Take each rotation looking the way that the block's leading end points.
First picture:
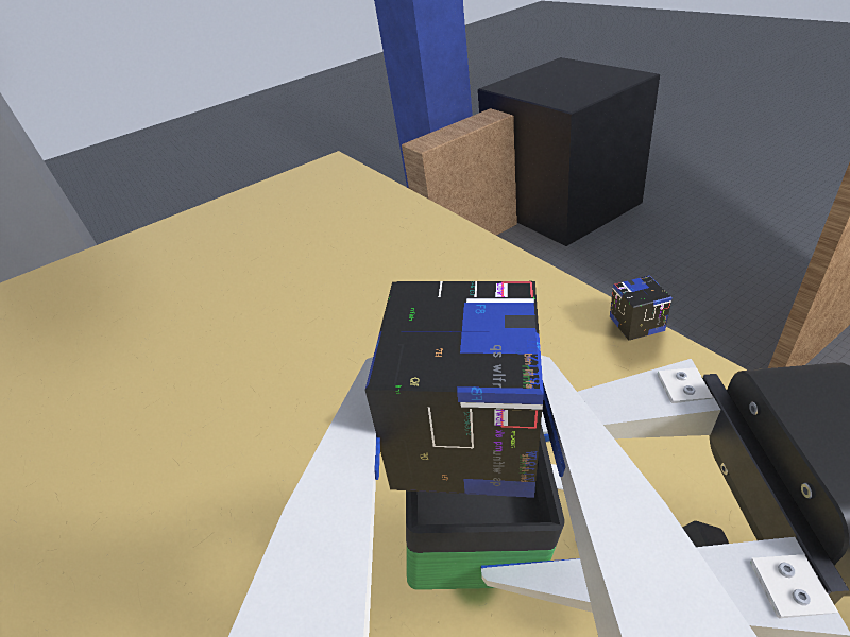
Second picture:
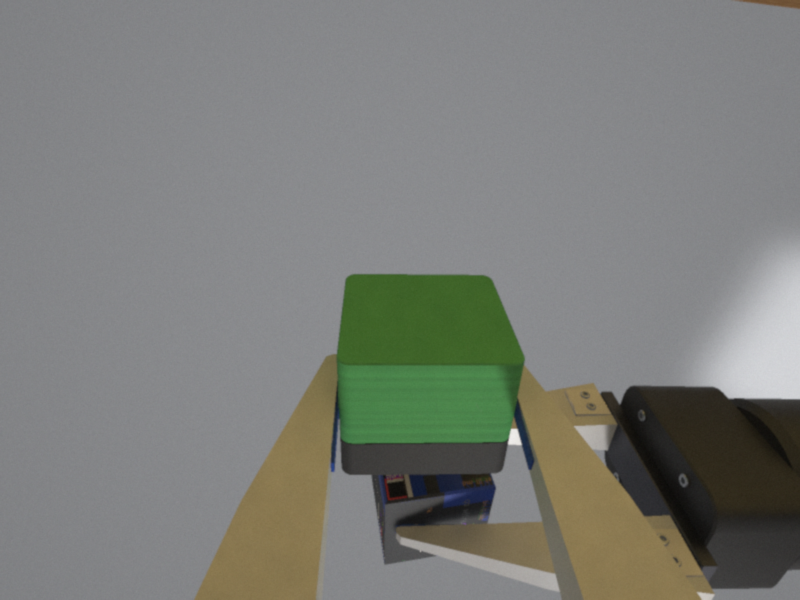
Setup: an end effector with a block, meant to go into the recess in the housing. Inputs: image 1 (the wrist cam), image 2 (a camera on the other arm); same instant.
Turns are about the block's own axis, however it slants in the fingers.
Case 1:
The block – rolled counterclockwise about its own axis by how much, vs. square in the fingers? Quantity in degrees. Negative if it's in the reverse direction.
-7.9
